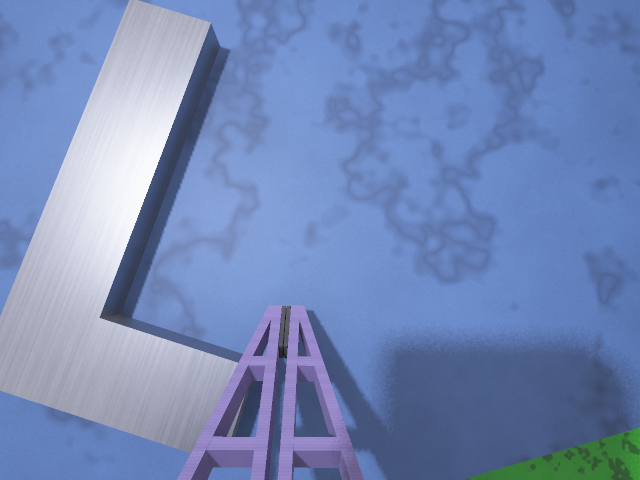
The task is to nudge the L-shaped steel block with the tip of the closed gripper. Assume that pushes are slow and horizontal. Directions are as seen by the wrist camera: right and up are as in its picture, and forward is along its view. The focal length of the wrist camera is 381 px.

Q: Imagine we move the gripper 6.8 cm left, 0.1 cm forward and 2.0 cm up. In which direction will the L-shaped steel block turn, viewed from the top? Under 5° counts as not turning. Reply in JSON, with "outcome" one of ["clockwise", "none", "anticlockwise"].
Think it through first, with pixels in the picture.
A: The push goes from [286, 312] to [71, 246].
In the picture, it goes mostly left.
The center of mass is at [125, 245].
The push's line passes below the center of mass.
Pushing left, below the center of mass, turns it clockwise.
Answer: {"outcome": "clockwise"}

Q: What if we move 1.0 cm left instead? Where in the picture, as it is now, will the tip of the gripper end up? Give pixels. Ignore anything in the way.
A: [254, 312]

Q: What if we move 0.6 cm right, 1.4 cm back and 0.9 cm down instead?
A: [305, 353]
